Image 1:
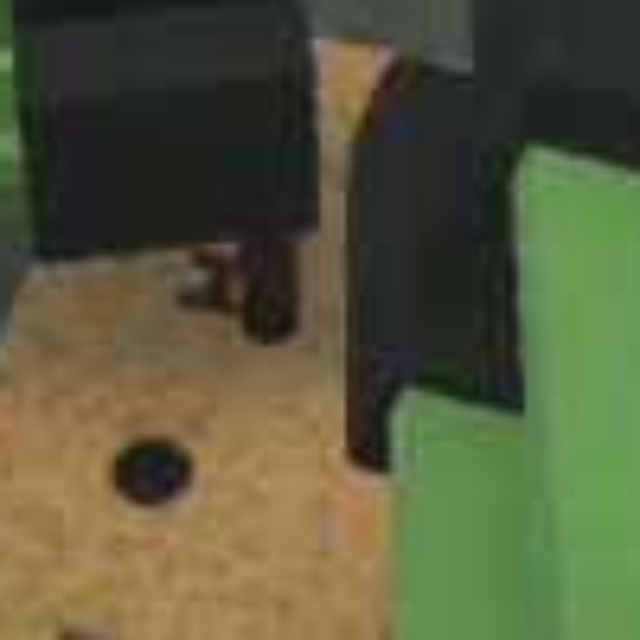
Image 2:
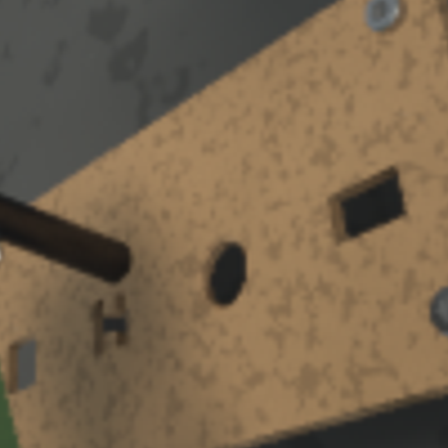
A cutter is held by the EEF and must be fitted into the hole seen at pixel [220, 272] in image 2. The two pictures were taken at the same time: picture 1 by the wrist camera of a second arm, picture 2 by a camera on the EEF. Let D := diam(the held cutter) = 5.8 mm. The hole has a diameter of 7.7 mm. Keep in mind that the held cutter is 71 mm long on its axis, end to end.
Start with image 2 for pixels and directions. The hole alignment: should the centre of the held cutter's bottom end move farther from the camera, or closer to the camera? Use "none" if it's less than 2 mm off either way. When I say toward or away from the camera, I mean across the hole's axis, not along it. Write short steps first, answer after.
Image 2: leading end at [120, 264], hole at [220, 272]
Image 1: leading end at [269, 323], hole at [152, 465]
Let g be the gap along the axis, d the offset away from image 2's camera, and s the offset downward in image 2
s ≈ 2.9 mm
In image 2 it looks 11.7 mm out along the axis: 0.8 g + 0.6 d - 0.01 s = 11.7
In image 1 it looks 12.5 mm across the axis (right is positive): 0.78 d - 0.63 s = 12.5
Solving: g = 0.9 mm, d = 18.4 mm
So: closer
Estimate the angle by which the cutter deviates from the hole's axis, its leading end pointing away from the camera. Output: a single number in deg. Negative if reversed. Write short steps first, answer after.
If it were straight, the cutter would be seen about 58° from end-on
It's seen about 55° from end-on
Its back end leans 58 - 55 = 3° closer to the camera, so its leading end points farther from the camera
So: +3
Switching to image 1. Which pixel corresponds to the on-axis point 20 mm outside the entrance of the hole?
[141, 326]
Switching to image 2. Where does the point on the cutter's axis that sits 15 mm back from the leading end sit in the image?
[23, 226]
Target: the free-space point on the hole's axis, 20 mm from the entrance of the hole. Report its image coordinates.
[70, 223]
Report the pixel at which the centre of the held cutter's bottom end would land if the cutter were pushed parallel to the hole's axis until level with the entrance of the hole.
[127, 266]
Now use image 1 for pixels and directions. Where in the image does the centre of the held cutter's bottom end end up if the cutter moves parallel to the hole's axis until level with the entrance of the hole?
[270, 330]
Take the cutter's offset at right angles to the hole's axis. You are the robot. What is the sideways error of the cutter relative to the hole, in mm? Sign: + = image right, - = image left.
+11.9 mm
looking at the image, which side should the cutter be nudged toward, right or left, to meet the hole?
left
